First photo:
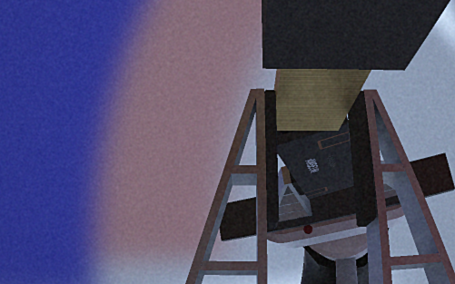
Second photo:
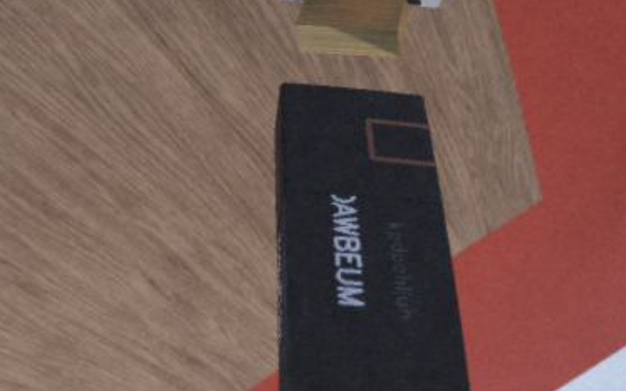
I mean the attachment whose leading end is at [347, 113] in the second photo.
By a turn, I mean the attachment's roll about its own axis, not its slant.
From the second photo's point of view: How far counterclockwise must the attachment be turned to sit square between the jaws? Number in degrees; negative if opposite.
4
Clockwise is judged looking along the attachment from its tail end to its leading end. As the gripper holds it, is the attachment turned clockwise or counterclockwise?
Clockwise
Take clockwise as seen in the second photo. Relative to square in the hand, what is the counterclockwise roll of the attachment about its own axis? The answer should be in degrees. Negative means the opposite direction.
-4
